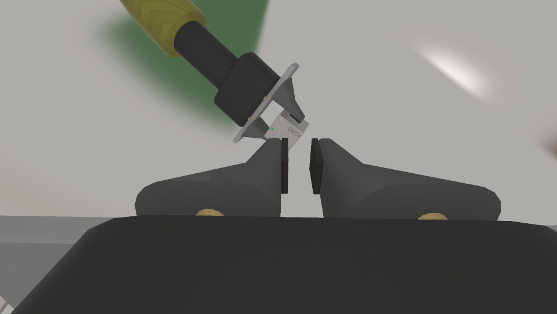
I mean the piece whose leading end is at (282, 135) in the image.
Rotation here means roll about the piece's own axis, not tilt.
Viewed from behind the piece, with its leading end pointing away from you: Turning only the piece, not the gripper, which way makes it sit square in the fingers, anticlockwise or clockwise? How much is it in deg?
Anticlockwise, 5°
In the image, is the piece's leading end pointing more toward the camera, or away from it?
Toward
